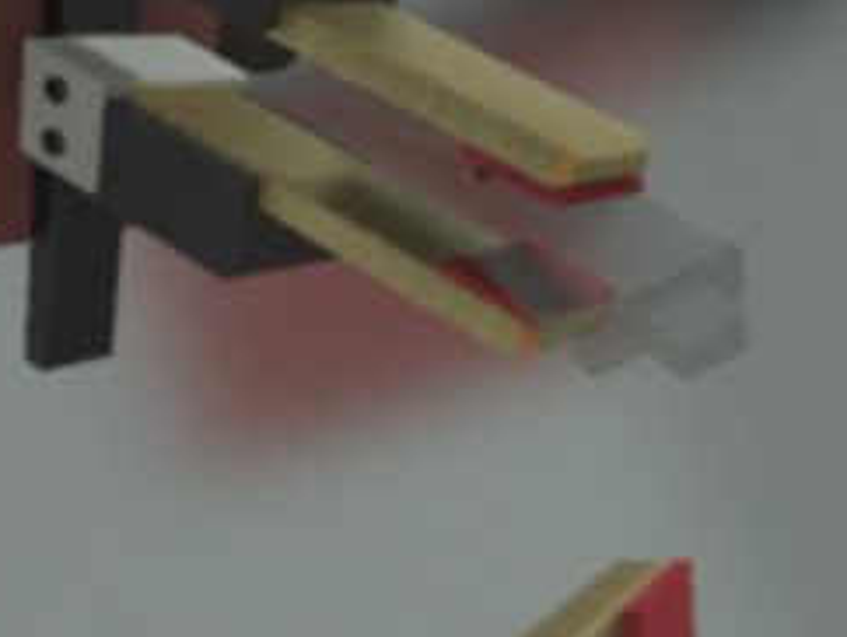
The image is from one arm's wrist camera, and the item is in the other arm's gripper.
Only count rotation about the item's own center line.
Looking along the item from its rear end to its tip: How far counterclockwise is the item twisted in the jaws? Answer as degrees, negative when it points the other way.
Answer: -22
